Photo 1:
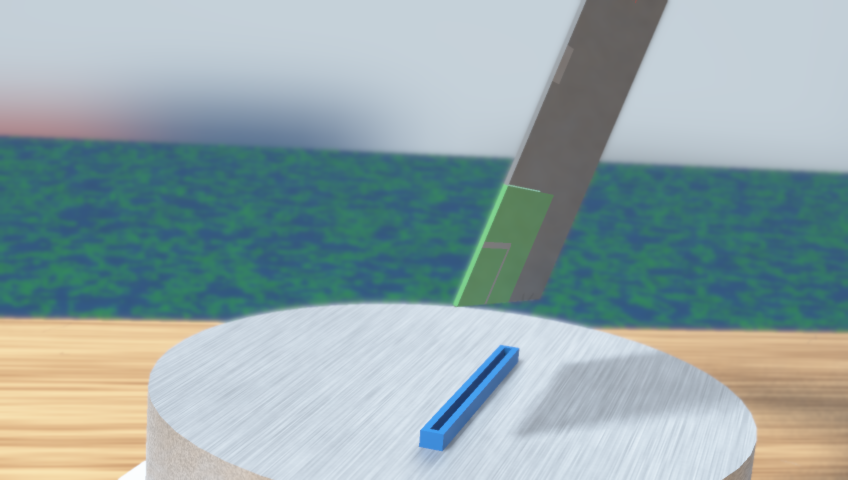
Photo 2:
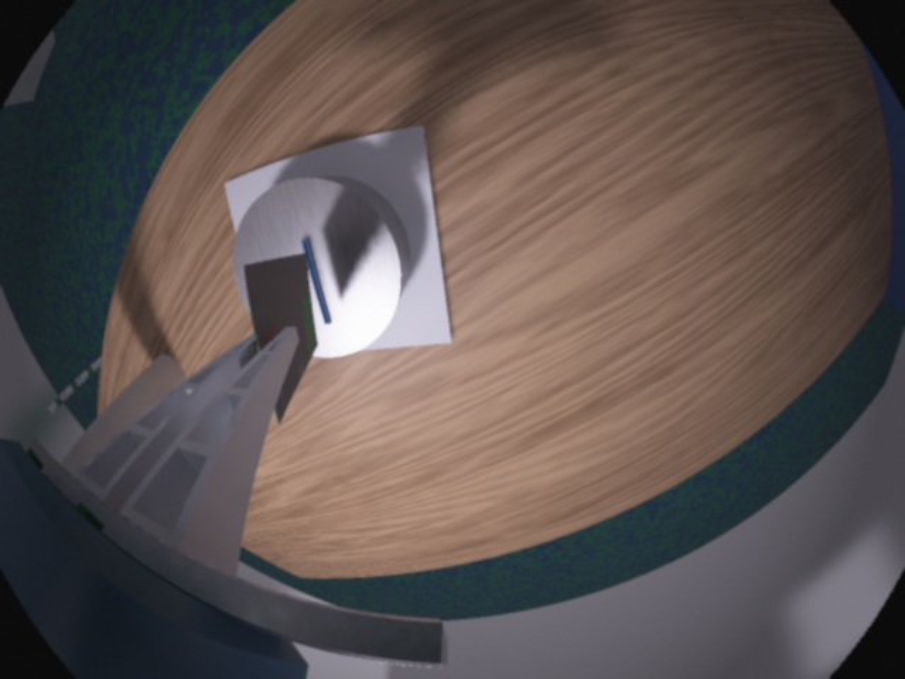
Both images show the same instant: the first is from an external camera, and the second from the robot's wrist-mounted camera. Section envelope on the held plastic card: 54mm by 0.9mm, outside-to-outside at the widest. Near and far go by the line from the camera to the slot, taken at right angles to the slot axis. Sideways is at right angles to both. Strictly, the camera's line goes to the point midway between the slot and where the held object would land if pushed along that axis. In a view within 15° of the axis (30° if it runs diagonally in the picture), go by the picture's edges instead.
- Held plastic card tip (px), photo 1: (500, 302)
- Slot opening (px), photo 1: (474, 384)
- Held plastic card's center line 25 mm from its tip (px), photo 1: (551, 182)
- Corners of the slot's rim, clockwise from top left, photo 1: (503, 348), (511, 349), (439, 429), (431, 427)
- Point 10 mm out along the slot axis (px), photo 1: (479, 336)
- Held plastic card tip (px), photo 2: (311, 299)
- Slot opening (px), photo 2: (315, 283)
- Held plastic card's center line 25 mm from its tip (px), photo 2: (301, 309)
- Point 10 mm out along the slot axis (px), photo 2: (308, 289)
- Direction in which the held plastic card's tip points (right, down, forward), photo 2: [-0.23, -0.30, 0.93]
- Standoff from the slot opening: 0.0186 m
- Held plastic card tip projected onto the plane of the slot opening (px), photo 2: (323, 288)
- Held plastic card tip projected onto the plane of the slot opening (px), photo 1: (491, 394)

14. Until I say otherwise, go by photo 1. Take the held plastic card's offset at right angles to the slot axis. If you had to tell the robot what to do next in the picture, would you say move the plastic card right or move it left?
I'd say move it left.

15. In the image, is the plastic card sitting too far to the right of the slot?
Yes

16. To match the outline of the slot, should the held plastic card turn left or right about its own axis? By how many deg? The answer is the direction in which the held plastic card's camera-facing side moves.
6° right

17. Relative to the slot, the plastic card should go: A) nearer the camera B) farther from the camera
B

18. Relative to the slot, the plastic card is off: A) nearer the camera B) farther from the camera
A

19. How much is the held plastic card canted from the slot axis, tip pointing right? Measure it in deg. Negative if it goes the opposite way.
-18

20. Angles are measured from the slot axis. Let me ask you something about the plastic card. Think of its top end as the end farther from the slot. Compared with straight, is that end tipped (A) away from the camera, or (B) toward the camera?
A

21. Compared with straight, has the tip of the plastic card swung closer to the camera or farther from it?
closer
